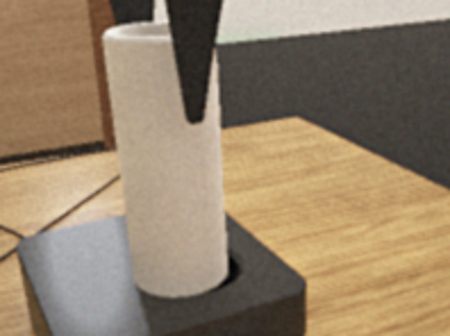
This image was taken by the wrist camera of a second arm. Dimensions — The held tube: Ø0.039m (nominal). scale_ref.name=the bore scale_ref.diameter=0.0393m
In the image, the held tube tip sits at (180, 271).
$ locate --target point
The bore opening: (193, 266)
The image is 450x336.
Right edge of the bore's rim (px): (239, 263)
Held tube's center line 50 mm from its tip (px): (170, 158)
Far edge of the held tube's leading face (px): (179, 249)
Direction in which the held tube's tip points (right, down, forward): [0.04, 0.90, 0.44]
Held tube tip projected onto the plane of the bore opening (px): (180, 272)
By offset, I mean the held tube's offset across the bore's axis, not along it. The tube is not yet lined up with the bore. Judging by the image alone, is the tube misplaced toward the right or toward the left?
Toward the left
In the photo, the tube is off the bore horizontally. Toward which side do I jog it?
The right side
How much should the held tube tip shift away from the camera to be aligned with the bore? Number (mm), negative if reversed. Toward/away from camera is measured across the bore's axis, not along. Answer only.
4
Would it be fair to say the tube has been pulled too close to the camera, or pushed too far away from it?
pulled
